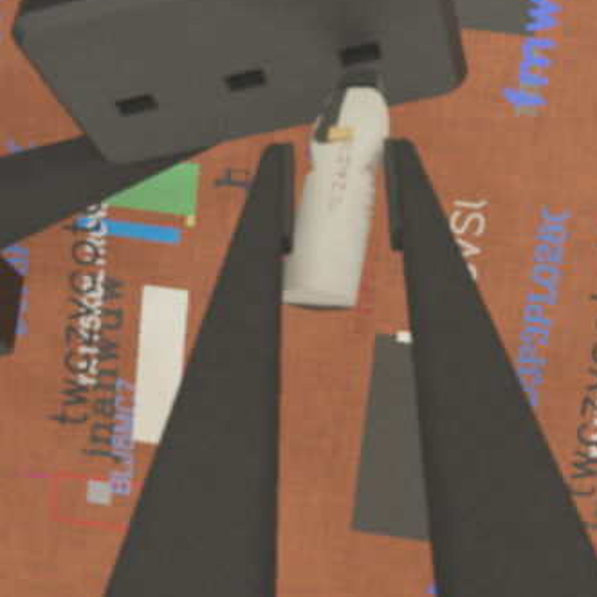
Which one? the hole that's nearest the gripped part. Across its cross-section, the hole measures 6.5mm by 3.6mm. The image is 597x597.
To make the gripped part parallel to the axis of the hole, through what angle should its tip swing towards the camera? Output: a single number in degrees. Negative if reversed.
-3
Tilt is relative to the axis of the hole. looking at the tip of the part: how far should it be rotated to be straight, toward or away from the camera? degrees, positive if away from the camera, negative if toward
+3°
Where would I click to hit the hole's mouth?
[359, 55]
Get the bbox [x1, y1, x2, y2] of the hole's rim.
[337, 42, 382, 67]
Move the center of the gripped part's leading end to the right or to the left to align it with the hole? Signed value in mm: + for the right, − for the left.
-0.4
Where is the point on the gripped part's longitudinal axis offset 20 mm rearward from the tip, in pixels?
[341, 176]
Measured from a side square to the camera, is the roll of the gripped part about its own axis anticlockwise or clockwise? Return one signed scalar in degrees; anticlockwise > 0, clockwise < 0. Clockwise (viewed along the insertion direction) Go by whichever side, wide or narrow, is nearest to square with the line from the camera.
20
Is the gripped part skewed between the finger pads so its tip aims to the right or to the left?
right
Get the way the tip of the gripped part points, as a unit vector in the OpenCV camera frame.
[0.18, -0.79, 0.58]
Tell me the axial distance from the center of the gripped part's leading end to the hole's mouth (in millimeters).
2.8
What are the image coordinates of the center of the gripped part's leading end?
[363, 74]
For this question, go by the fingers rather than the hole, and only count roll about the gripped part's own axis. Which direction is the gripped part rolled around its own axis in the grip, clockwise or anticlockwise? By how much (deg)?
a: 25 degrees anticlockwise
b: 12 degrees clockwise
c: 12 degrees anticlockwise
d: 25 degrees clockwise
c
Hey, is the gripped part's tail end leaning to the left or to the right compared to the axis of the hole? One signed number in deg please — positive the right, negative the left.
-13
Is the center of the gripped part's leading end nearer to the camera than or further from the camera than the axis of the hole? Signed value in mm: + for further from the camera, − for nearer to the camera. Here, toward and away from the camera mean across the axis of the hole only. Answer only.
1.6
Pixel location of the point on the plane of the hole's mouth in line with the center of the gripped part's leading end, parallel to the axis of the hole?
[362, 62]
